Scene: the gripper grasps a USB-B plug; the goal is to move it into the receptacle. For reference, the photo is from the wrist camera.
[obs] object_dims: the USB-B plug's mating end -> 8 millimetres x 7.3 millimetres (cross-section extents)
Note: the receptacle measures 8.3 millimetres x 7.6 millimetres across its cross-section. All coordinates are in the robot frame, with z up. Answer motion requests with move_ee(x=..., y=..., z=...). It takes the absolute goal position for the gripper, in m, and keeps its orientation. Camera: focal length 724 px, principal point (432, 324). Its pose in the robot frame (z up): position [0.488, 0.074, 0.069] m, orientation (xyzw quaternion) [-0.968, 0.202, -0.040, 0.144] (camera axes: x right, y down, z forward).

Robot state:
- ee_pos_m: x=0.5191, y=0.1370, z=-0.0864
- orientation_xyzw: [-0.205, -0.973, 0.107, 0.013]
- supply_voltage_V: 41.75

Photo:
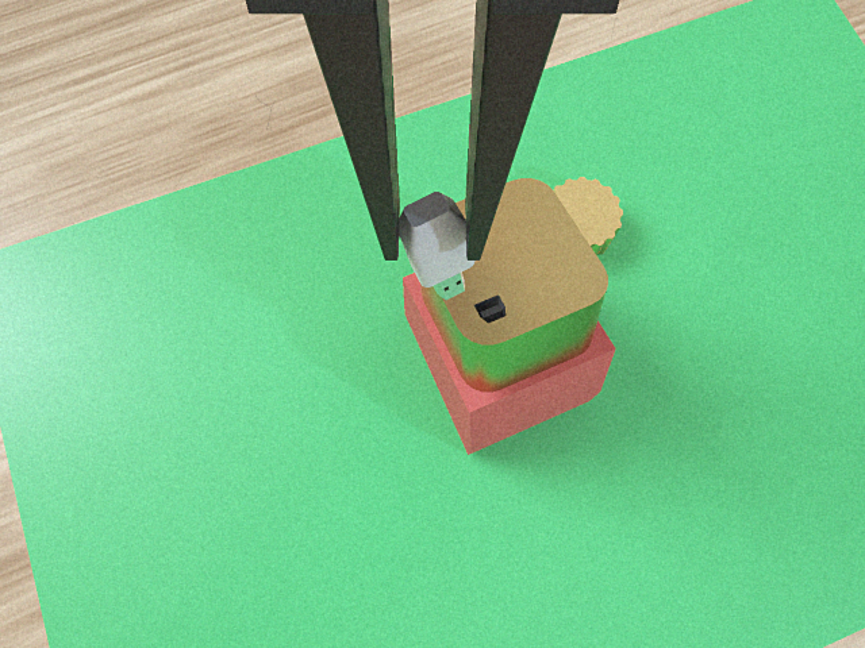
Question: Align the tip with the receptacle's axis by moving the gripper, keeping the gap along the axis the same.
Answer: move_ee(x=0.5316, y=0.1370, z=-0.0864)
